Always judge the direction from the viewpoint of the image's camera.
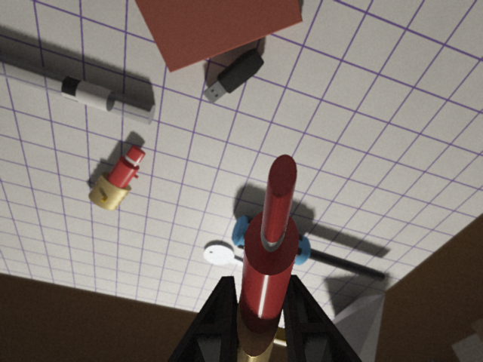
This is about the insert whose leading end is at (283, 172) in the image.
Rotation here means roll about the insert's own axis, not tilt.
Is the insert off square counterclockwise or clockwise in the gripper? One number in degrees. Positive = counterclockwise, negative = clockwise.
-13
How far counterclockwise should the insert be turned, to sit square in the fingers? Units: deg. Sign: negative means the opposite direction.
13
